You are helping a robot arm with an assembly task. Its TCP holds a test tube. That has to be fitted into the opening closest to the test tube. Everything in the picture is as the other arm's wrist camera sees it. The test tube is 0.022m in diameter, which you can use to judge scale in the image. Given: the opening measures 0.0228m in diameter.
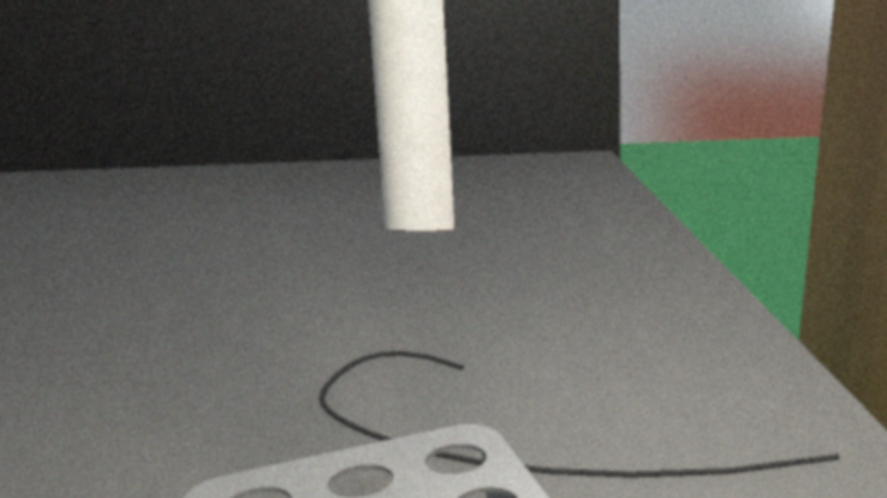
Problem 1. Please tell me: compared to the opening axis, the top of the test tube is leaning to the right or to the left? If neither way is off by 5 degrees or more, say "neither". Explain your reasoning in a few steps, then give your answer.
Tip at x=420, y=231
50 mm back along its center line: x=410, y=66
If it were straight, that would be at x=400, y=67
The difference has a component of 9.5 px to the right
At about 3.35 px/mm, that's 9.5 / 3.35 = 2.8 mm
Its top leans asin(2.8 / 50) = 3° that way, so its tip points to the left
Final answer: neither

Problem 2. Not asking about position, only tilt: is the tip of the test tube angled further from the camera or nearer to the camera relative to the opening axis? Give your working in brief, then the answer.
If it were straight, the test tube would be seen about 74° from end-on
It's seen about 87° from end-on
Its top leans 87 - 74 = 13° further from the camera, so its tip points nearer to the camera
Final answer: nearer

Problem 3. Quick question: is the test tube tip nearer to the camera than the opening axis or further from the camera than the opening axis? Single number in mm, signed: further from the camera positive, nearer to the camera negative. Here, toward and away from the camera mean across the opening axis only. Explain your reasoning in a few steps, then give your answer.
Tip at x=420, y=231, opening at x=456, y=458
Gap along the axis ≈ 85.0 mm
Pushed straight in, it lands at x=447, y=453
Its miss has a component of 5.8 px further from the camera
Scale that way ≈ 1.31 px/mm
Offset = 5.8 / 1.31 = 4.4 mm
Final answer: 4.4

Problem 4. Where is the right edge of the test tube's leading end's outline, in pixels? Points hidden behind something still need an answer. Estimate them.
x=450, y=231

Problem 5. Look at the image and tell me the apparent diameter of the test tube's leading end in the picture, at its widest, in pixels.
61

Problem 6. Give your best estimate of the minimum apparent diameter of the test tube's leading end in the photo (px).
3

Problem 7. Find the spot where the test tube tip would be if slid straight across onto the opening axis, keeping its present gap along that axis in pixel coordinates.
x=430, y=234
